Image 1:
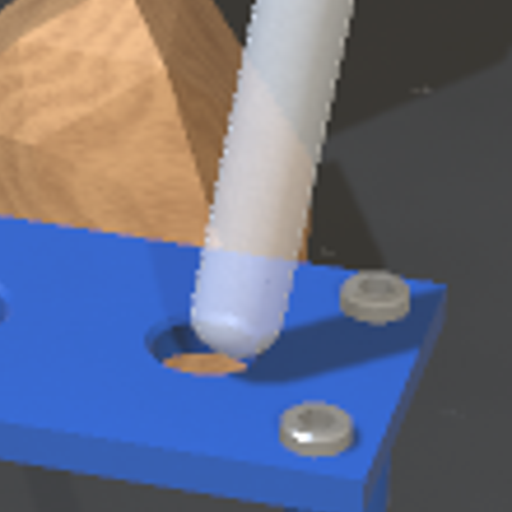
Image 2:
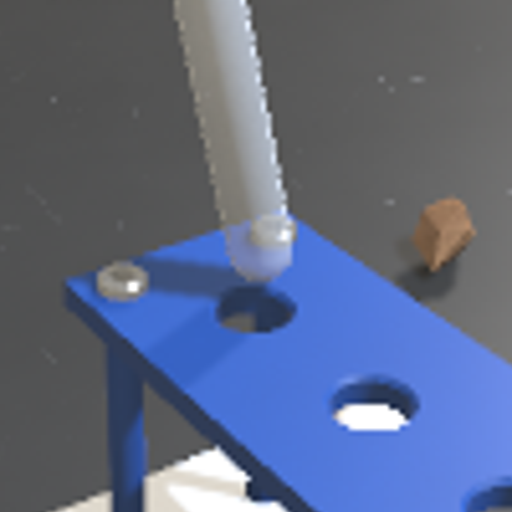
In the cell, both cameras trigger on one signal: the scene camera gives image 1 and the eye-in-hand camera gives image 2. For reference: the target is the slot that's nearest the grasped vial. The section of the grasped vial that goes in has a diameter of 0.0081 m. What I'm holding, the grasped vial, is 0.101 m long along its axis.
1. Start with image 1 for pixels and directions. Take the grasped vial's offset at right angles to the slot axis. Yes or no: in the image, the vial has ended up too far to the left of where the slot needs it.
No
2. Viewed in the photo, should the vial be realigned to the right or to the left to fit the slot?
Left
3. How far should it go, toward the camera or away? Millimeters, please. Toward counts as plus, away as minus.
-4.7 mm
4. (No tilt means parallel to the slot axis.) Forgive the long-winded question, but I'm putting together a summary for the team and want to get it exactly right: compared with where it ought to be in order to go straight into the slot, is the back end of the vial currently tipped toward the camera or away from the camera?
Away
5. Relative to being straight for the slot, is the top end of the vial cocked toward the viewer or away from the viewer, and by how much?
Away from the viewer, 8°
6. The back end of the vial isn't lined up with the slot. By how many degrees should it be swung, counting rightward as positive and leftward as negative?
-9°
